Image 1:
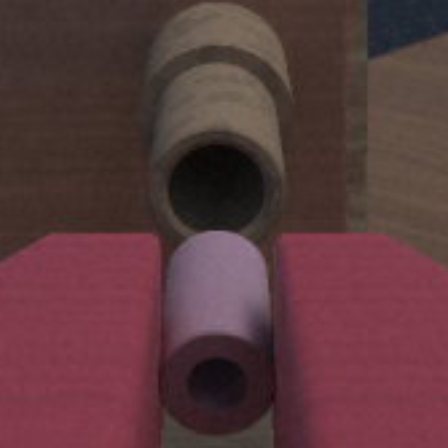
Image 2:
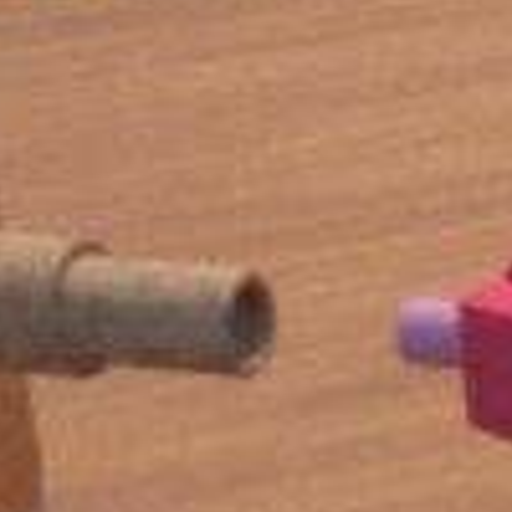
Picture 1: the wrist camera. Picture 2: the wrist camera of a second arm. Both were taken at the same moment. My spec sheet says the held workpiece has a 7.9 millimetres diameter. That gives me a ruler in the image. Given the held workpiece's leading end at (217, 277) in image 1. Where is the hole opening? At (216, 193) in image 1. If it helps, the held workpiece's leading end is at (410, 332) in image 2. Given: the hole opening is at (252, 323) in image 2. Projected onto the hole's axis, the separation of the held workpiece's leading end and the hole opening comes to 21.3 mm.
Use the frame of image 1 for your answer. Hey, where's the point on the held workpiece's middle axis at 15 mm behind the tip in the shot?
(217, 364)
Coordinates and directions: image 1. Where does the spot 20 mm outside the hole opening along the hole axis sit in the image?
(216, 278)
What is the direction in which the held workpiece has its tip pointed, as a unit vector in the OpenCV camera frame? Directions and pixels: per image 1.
[0.00, -0.27, 0.96]
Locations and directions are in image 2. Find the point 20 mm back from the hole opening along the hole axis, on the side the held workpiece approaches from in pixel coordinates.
(400, 336)
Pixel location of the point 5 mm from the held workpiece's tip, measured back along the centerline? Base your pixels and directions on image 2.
(448, 335)
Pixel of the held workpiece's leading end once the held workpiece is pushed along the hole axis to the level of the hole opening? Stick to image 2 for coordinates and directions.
(252, 318)
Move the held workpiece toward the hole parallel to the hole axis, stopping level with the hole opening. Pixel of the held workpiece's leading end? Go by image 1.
(217, 186)
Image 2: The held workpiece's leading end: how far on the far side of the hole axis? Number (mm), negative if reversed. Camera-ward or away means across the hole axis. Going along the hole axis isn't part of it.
0
